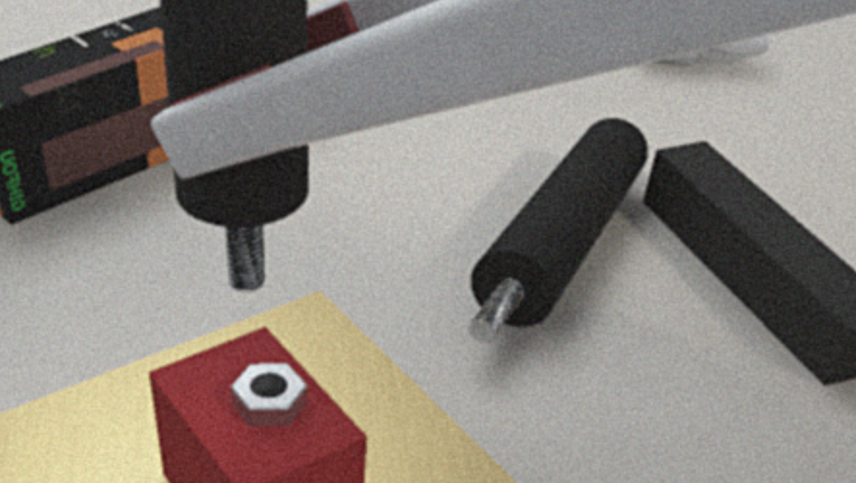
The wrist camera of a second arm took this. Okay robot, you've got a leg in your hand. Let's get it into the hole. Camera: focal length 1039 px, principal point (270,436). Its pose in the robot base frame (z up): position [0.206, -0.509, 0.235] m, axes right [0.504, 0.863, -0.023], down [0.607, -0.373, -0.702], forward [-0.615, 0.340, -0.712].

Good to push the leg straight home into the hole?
No. Shift the leg 3.8 mm right and 7.6 mm towards the camera. Then push it straight in.
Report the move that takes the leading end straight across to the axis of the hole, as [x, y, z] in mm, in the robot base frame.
[8.5, -0.2, 0.0]
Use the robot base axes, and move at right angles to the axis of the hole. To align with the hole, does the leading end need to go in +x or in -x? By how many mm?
8.5 mm +x
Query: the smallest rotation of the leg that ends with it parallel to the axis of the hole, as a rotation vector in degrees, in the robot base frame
[0, 0, 0]
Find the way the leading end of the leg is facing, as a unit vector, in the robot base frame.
[0.00, 0.00, -1.00]
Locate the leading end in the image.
(246,282)
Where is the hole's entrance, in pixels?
(268,385)
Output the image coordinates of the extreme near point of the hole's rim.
(269,398)
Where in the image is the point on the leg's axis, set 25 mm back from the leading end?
(241,176)
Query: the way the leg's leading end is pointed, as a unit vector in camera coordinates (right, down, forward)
[0.02, 0.70, 0.71]
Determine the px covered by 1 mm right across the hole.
4.6
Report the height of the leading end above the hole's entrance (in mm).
22.4
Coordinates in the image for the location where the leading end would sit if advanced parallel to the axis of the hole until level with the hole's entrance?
(250,363)
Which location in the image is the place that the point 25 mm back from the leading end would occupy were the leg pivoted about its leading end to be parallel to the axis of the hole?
(241,176)
